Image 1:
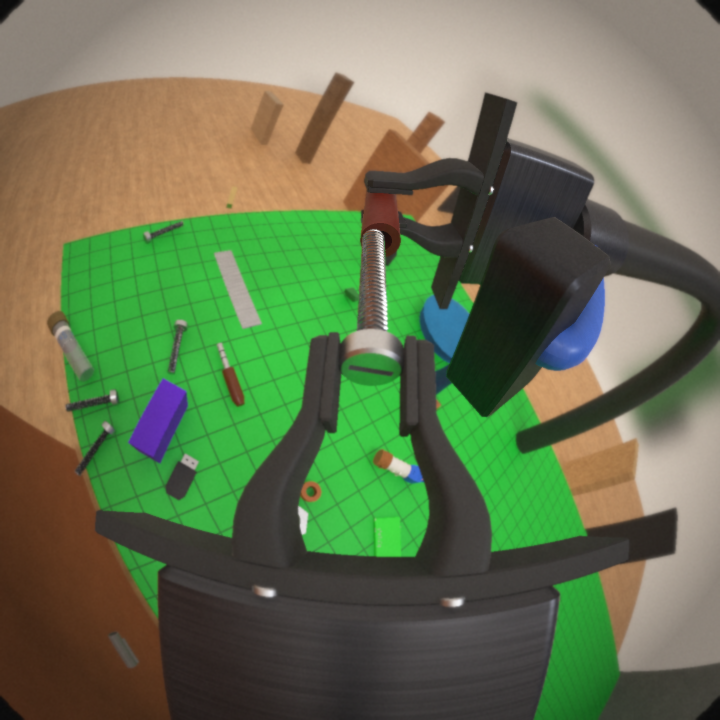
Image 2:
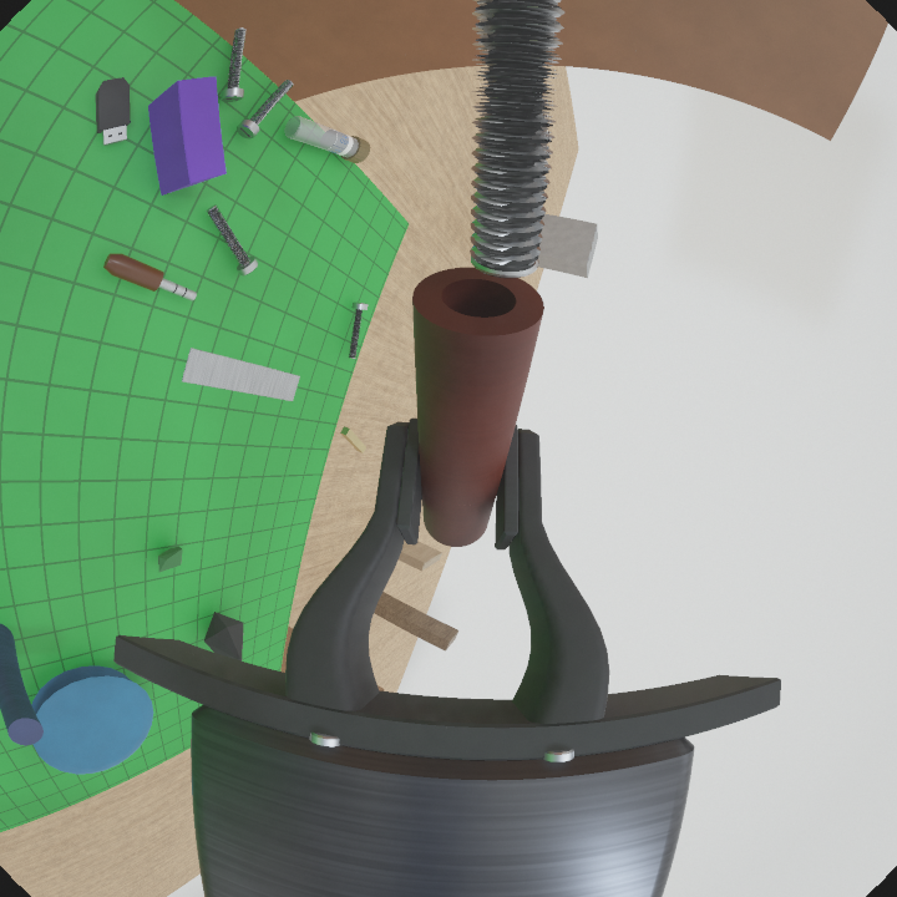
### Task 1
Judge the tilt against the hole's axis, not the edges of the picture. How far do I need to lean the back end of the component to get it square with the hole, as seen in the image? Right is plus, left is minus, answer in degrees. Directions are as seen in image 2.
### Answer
2.4°
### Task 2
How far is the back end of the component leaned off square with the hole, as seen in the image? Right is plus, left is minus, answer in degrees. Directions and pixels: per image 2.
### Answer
-2.4°
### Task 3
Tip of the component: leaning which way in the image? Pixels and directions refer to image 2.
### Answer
Right
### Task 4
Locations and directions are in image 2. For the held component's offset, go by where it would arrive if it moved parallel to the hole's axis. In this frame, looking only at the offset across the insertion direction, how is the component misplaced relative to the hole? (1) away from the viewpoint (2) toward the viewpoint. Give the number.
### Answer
1
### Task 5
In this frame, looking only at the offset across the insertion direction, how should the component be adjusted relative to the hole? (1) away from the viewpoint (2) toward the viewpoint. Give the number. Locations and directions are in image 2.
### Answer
2
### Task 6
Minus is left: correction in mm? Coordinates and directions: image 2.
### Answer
-2.4 mm
